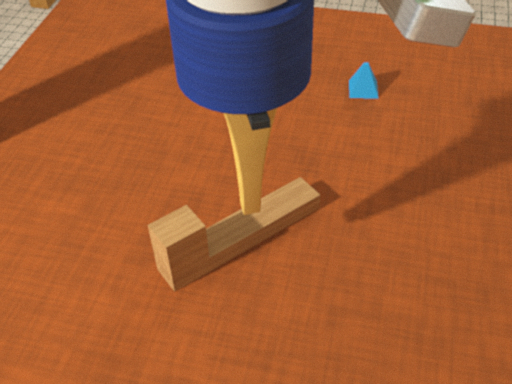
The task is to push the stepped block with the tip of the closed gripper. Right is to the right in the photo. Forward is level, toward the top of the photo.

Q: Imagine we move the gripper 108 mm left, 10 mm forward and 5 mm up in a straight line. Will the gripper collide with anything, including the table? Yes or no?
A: No
